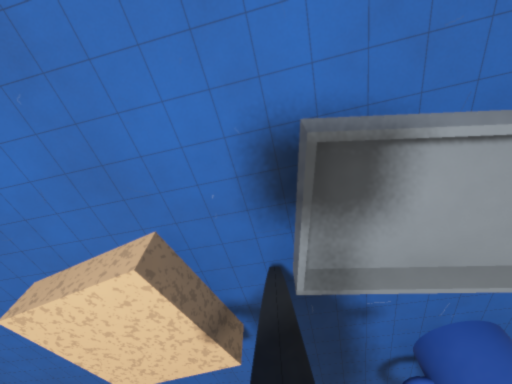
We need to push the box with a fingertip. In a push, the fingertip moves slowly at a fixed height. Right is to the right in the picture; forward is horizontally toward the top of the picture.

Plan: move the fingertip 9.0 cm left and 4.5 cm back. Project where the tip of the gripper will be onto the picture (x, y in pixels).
[150, 308]

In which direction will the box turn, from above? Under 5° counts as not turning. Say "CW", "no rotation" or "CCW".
no rotation
